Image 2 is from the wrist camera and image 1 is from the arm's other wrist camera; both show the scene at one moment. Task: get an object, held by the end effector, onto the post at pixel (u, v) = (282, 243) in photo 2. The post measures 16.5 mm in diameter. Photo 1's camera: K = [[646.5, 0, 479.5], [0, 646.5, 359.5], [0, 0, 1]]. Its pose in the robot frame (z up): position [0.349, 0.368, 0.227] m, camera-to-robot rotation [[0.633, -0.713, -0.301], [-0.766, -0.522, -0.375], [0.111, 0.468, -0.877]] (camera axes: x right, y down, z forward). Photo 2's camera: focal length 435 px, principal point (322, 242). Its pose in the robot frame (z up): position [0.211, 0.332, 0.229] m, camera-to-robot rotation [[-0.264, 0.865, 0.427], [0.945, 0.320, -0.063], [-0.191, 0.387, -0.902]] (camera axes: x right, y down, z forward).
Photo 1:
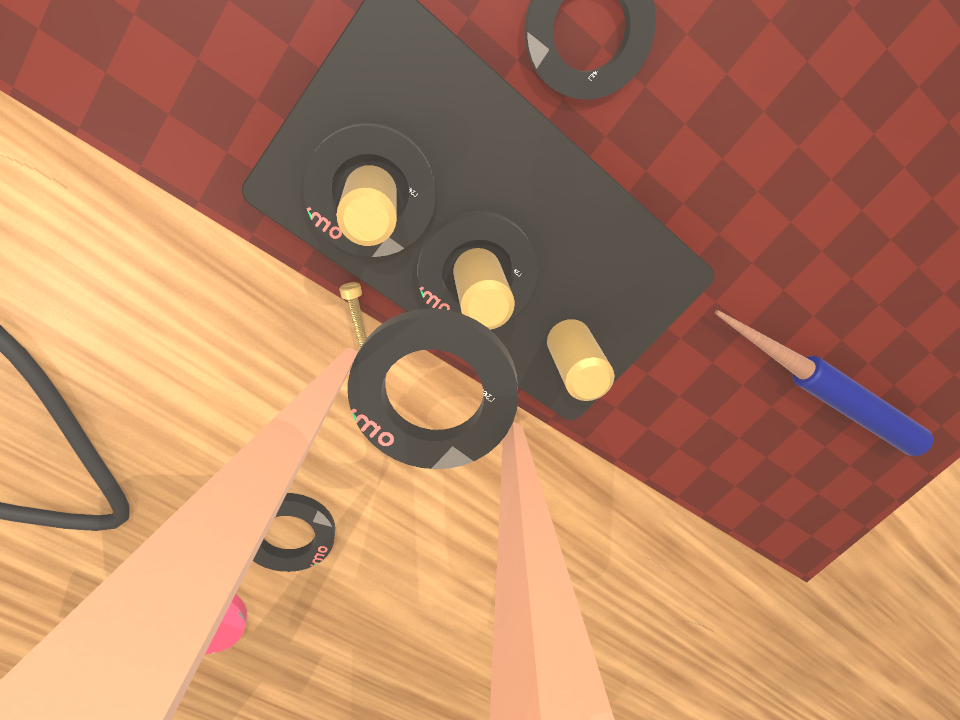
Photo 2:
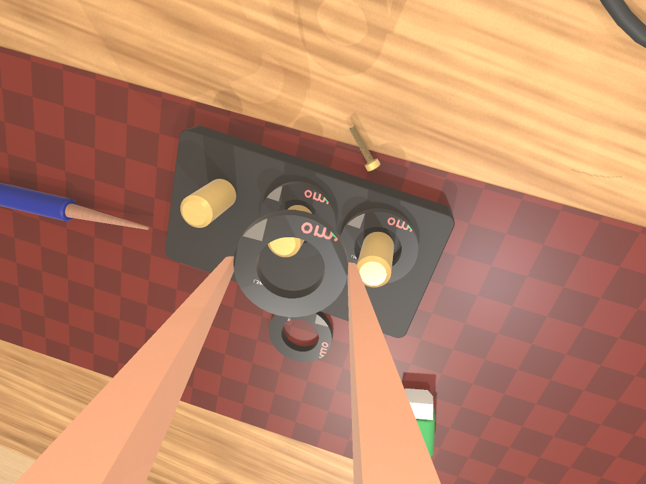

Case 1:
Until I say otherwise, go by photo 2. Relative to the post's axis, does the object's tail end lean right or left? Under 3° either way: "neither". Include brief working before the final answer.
Leading end at (292, 261)
10 mm back along its center line: (289, 274)
If it were straight, that would be at (284, 274)
The difference has a component of 4.5 px right
At about 2.79 px/mm, that's 4.5 / 2.79 = 1.6 mm
Its tail end leans asin(1.6 / 10) = 9° that way, so its leading end points left
Answer: Right
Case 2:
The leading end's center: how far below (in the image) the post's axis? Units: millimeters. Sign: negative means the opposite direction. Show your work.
Leading end at (292, 261), post at (282, 243)
Gap along the axis ≈ 39.3 mm
Pushed straight on, it lands at (314, 224)
Its miss has a component of 21.0 px up in the image
Scale that way ≈ 2.02 px/mm
Offset = 21.0 / 2.02 = 10.4 mm
Answer: -10.4
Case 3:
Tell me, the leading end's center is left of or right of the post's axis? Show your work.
Leading end at (292, 261), post at (282, 243)
Gap along the axis ≈ 39.3 mm
Pushed straight on, it lands at (314, 224)
Its miss has a component of 32.6 px right
Scale that way ≈ 2.13 px/mm
Offset = 32.6 / 2.13 = 15.3 mm
Answer: Right
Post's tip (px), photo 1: (488, 308)
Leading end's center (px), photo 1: (434, 386)
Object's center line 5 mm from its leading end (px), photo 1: (432, 395)
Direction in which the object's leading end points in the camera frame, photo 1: [0.03, -0.40, 0.91]
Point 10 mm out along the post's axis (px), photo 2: (276, 251)
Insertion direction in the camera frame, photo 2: [0.19, -0.39, 0.90]
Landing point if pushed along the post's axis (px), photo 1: (428, 320)
